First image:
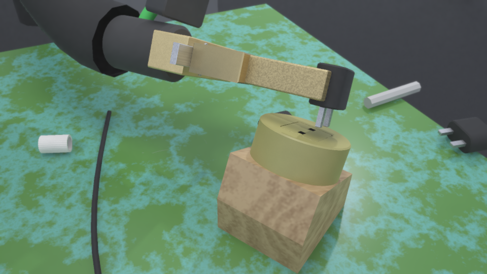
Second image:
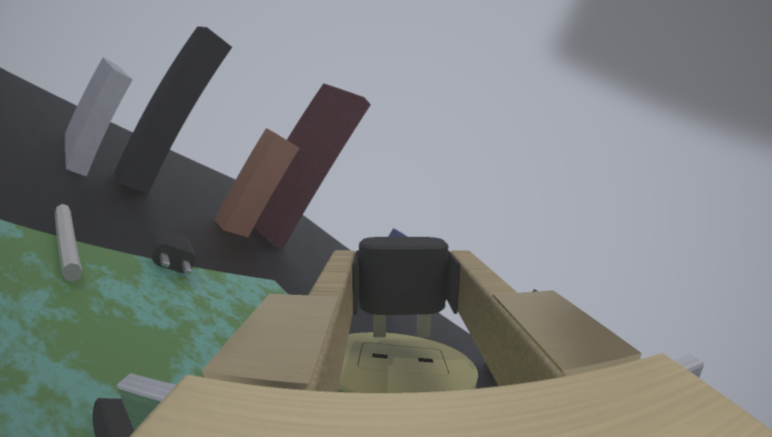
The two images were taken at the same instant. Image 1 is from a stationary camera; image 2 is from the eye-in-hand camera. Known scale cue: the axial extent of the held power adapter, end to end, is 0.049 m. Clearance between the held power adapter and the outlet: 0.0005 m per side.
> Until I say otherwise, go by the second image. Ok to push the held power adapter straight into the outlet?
Not yet. Swing the held power adapter's tail end 5.1° to the right and 7.5° away from the viewer, pivoting on its tip. Turn it 2.5° clockwise, as seen from its tail end. Shift the held power adapter 2.1 mm to the right and 10.5 mm toward the viewer. Then slide it straight in.
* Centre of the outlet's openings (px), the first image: x=307, y=131
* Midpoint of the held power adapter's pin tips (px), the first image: x=322, y=126
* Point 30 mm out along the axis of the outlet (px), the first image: x=318, y=96
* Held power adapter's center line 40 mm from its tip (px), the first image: x=334, y=78
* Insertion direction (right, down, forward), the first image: [-0.26, 0.92, 0.29]
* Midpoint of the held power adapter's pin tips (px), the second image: x=401, y=335
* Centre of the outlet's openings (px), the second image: x=402, y=358
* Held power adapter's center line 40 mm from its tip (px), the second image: x=403, y=259
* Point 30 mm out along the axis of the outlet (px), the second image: x=410, y=299
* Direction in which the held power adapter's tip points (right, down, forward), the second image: [0.00, 0.99, 0.11]
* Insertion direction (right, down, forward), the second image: [-0.11, 0.99, -0.01]
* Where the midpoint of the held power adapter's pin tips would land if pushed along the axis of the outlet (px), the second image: x=399, y=349
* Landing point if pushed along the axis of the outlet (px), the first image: x=319, y=135

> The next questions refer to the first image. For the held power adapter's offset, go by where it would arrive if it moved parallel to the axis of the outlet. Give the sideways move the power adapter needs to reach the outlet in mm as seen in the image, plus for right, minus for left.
-10.6 mm

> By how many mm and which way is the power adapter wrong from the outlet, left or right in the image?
10.6 mm right

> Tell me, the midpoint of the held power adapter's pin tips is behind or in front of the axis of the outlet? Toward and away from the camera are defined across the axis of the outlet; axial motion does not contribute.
In front

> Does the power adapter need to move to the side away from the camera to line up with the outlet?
Yes
